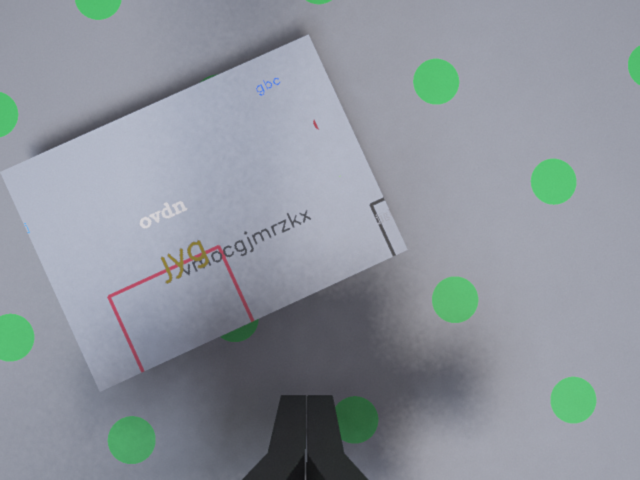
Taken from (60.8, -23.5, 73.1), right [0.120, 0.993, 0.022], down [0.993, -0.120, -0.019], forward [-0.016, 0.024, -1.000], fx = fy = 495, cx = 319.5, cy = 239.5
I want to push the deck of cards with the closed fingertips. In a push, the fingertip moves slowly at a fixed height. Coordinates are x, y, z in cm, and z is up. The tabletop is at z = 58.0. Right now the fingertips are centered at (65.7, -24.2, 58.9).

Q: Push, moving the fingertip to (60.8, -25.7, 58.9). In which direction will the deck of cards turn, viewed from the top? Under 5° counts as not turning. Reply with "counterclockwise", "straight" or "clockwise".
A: straight

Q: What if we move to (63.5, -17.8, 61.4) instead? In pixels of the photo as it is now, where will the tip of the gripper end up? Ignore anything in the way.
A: (559, 332)

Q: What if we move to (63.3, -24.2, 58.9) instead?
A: (296, 340)
